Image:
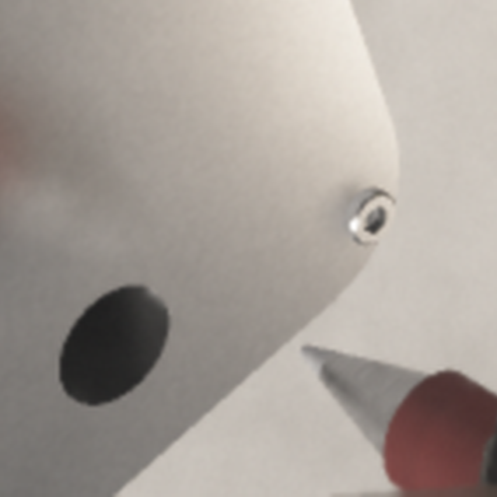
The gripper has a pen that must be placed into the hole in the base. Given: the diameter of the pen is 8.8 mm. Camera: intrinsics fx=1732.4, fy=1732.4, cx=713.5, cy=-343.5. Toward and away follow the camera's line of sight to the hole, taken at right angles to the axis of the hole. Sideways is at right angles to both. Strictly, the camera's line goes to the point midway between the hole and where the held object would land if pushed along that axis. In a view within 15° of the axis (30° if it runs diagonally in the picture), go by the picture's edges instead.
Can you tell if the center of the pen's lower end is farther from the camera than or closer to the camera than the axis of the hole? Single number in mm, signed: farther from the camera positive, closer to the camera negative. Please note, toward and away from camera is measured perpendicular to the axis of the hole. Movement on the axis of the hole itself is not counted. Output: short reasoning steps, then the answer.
Leading end at (304, 350), hole at (115, 344)
Gap along the axis ≈ 12.4 mm
Pushed straight in, it lands at (215, 290)
Its miss has a component of 48.4 px farther from the camera
Scale that way ≈ 8.95 px/mm
Offset = 48.4 / 8.95 = 5.4 mm
Answer: +5.4

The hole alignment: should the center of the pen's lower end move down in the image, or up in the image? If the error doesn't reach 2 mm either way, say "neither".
Down
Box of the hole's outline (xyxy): [58, 285, 169, 405]
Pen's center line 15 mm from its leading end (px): (426, 427)
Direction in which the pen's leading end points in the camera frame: [-0.75, -0.12, 0.64]
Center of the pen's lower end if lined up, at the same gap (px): (202, 410)
